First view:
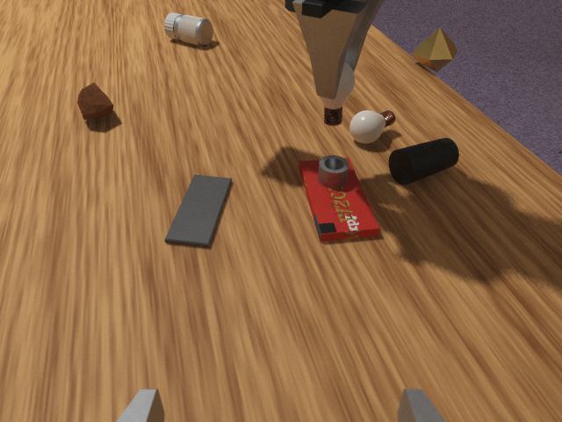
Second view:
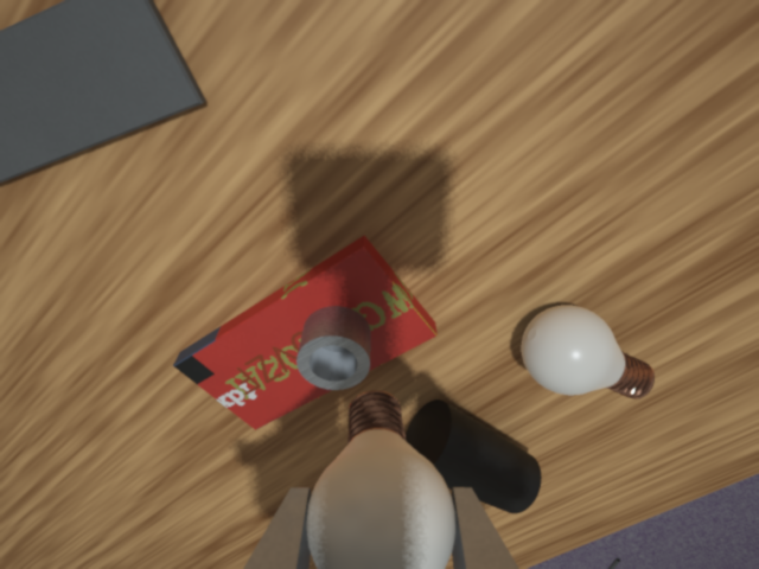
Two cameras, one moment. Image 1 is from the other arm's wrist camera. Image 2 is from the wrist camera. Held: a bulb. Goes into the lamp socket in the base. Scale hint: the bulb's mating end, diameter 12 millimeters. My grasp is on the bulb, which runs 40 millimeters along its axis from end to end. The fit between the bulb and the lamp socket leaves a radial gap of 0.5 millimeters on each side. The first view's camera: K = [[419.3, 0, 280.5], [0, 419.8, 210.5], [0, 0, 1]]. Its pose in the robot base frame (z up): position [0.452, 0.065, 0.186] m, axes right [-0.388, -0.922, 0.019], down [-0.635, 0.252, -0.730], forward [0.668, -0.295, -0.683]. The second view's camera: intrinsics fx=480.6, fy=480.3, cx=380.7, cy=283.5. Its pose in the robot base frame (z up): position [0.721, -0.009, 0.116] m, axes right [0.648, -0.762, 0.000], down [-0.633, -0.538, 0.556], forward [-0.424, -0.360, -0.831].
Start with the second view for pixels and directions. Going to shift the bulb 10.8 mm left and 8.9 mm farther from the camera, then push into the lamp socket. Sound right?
No. Tilt the bulb's back end 3° left and 6° farther from the camera, pivoting on its leading end. Then make that move, and slide it straight in.
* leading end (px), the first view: [333, 122]
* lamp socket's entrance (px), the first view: [334, 163]
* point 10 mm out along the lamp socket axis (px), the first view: [335, 151]
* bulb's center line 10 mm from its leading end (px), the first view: [333, 107]
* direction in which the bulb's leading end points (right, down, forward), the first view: [0.05, 0.79, 0.61]
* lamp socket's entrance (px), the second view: [333, 363]
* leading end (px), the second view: [374, 409]
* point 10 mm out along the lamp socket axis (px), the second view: [330, 391]
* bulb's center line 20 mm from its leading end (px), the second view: [379, 485]
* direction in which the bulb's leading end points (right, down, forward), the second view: [-0.05, -0.47, 0.88]
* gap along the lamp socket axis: 23.0 mm
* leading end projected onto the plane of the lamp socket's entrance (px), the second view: [375, 341]
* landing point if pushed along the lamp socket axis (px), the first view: [329, 151]

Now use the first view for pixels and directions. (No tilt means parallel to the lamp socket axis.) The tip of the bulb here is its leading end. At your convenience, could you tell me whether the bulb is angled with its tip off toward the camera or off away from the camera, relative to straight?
Toward

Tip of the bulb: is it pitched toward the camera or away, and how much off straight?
Toward, 5°
